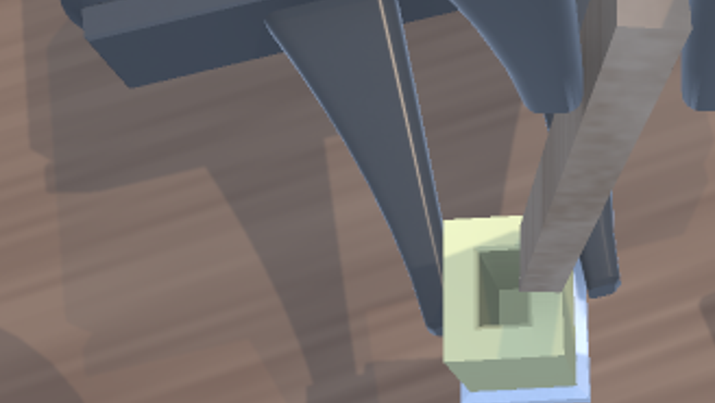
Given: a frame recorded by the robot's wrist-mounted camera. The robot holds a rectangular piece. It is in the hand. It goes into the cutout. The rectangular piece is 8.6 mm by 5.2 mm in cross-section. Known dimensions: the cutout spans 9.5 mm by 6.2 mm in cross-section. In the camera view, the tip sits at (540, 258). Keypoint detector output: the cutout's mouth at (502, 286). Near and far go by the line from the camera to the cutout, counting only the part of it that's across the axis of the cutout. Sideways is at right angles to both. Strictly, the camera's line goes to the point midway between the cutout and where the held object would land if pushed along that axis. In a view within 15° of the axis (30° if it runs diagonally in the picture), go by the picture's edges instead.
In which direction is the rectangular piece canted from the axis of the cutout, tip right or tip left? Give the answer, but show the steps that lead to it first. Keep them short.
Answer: Tip at (540, 258)
50 mm back along its center line: (596, 117)
If it were straight, that would be at (486, 113)
The difference has a component of 98.5 px right
At about 11.18 px/mm, that's 98.5 / 11.18 = 8.8 mm
Its rear end leans asin(8.8 / 50) = 10° that way, so its tip points left
Final answer: left
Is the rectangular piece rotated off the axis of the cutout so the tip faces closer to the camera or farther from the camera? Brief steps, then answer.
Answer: Tip at (540, 258)
50 mm back along its center line: (596, 117)
If it were straight, that would be at (486, 113)
The difference has a component of 43.7 px closer to the camera
At about 10.4 px/mm, that's 43.7 / 10.4 = 4.2 mm
Its rear end leans asin(4.2 / 50) = 5° that way, so its tip points farther from the camera
Final answer: farther
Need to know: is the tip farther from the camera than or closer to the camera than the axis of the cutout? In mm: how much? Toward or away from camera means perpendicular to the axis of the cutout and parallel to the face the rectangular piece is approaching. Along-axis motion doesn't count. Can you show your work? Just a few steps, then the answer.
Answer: Tip at (540, 258), cutout at (502, 286)
Gap along the axis ≈ 1.6 mm
Pushed straight in, it lands at (542, 261)
Its miss has a component of 6.3 px farther from the camera
Scale that way ≈ 7.74 px/mm
Offset = 6.3 / 7.74 = 0.8 mm
Final answer: farther, 0.8 mm
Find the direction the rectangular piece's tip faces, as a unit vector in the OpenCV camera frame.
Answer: [-0.16, 0.36, 0.92]
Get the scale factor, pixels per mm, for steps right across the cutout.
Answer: 8.1
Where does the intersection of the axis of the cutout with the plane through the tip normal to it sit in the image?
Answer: (501, 283)
